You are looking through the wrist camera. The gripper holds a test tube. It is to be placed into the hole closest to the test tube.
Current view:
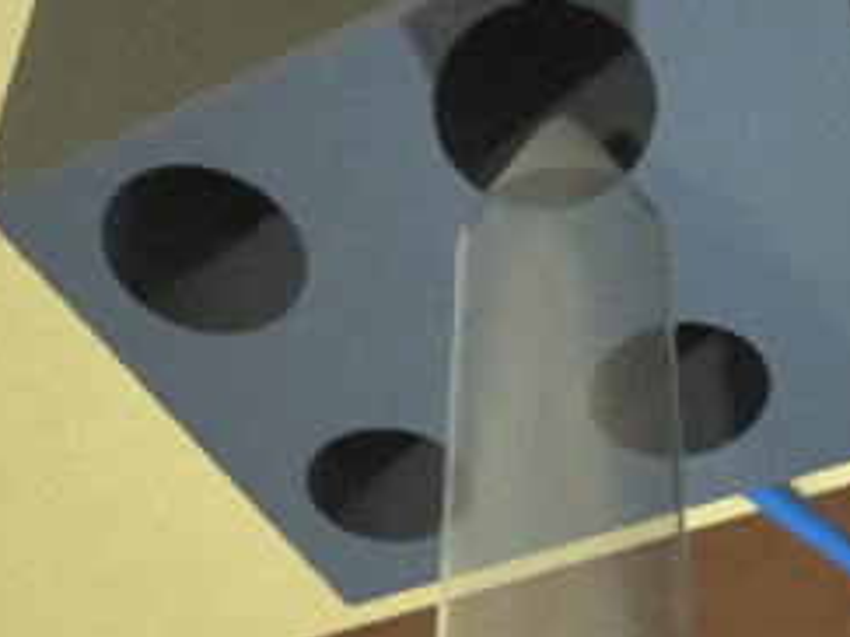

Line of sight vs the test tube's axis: 35°
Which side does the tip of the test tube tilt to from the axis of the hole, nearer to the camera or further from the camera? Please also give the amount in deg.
0°
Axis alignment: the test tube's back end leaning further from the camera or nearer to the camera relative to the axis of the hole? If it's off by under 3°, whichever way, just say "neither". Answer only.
neither
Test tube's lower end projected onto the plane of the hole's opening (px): [562, 132]
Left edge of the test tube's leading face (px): [537, 139]
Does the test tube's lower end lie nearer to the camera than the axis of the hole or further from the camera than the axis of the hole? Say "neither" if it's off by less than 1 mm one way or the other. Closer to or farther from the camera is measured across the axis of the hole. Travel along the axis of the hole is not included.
Further
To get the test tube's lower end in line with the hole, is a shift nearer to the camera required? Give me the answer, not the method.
Yes
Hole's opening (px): [544, 112]
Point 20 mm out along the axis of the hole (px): [544, 215]
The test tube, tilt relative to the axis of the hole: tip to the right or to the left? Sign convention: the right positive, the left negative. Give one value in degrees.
0
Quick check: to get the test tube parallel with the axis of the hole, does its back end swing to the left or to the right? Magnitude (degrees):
0°
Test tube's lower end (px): [562, 138]
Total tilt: 0°
